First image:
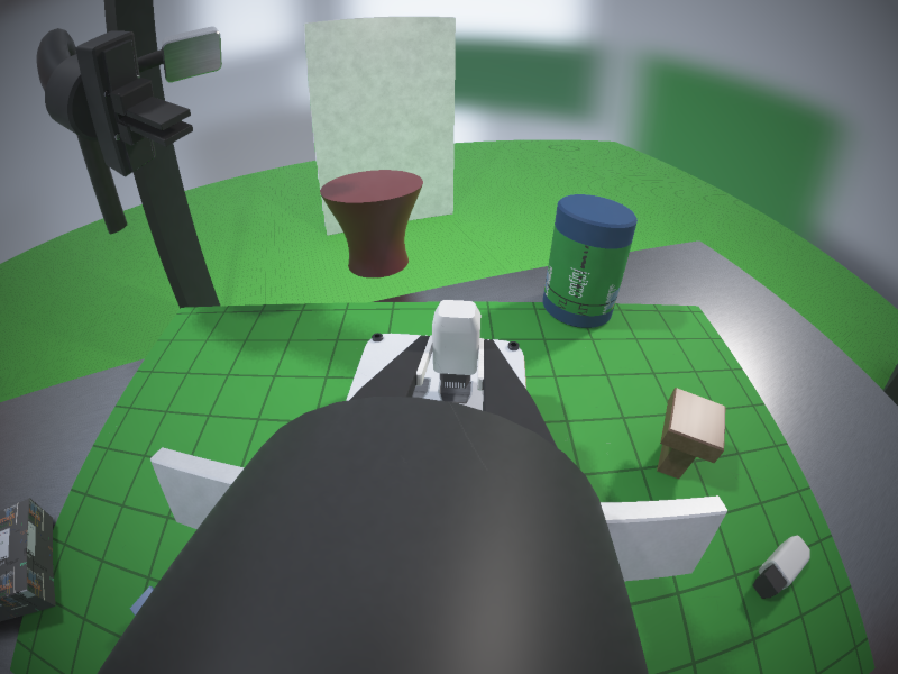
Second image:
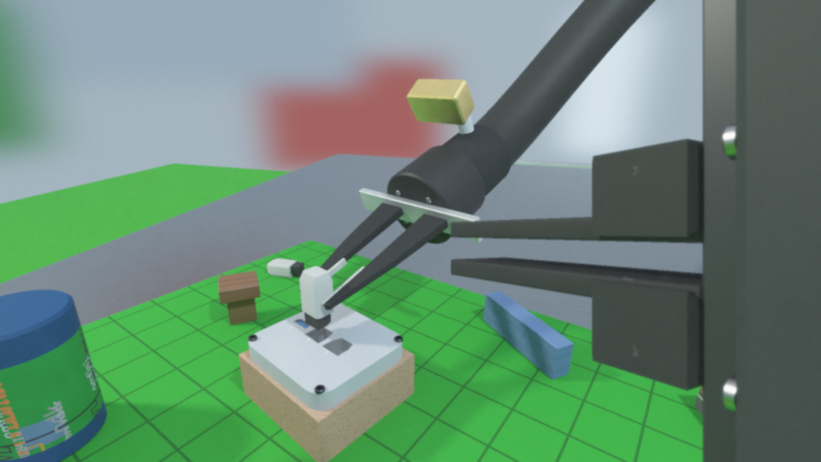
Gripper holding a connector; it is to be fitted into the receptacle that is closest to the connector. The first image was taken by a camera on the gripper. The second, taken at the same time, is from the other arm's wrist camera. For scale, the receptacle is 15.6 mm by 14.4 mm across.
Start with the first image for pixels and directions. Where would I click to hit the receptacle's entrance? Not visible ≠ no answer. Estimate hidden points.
[455, 391]

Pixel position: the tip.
[455, 377]

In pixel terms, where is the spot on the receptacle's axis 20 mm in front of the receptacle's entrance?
[455, 362]

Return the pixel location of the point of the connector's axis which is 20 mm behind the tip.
[456, 346]

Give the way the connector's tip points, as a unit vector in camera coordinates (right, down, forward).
[-0.01, 0.77, 0.64]

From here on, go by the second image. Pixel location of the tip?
[319, 322]

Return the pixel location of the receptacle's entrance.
[319, 334]

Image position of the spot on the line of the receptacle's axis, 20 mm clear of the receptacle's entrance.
[318, 310]

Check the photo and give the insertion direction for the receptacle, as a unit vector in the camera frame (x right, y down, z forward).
[-0.01, 0.94, 0.34]

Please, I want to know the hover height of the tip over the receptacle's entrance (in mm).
9.6

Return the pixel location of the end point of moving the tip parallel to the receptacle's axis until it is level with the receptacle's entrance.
[319, 334]

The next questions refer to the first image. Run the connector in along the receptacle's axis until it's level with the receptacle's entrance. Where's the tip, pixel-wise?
[455, 391]
